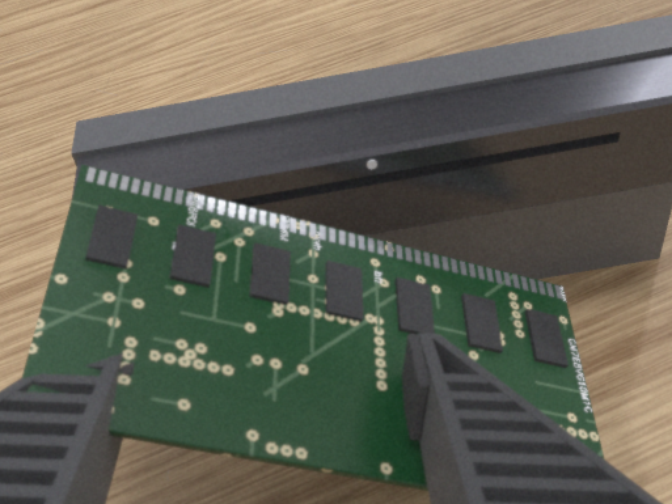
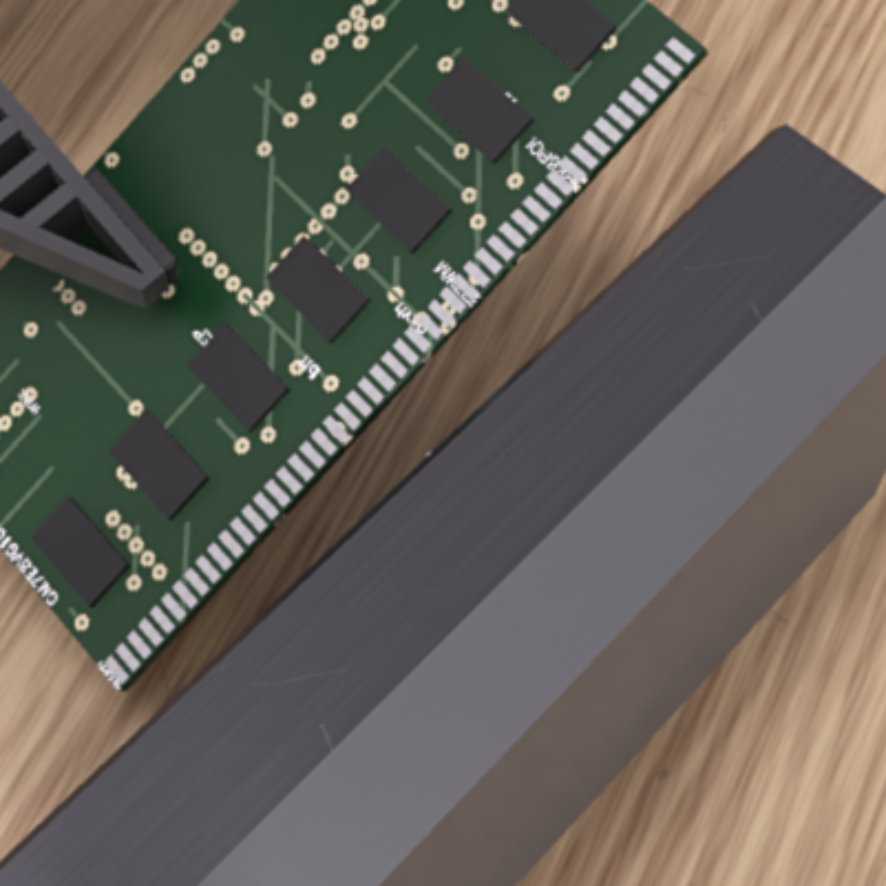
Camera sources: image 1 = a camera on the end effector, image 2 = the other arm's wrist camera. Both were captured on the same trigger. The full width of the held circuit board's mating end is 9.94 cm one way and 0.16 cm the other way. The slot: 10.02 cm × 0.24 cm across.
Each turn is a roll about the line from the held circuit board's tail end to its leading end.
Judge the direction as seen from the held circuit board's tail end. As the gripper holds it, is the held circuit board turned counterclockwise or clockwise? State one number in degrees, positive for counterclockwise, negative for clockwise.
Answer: -15.7

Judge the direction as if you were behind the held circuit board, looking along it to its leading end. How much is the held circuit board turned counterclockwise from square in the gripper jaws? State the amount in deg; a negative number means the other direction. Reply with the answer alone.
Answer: -15.7

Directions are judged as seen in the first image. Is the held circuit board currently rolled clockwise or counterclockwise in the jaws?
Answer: Clockwise

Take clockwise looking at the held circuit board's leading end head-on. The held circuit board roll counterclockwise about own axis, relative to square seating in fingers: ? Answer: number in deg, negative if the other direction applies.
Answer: 15.7
